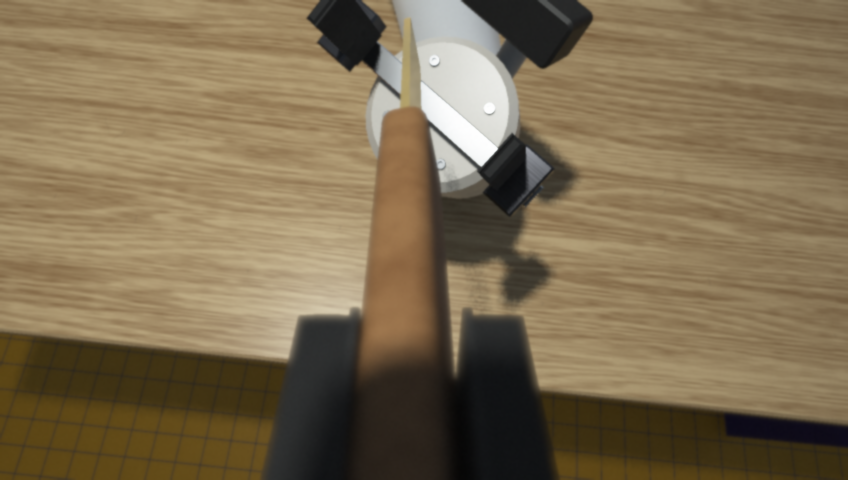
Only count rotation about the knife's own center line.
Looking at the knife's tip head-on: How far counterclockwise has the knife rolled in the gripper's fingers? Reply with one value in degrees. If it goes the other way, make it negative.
-12

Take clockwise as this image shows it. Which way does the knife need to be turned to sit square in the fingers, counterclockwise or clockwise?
clockwise
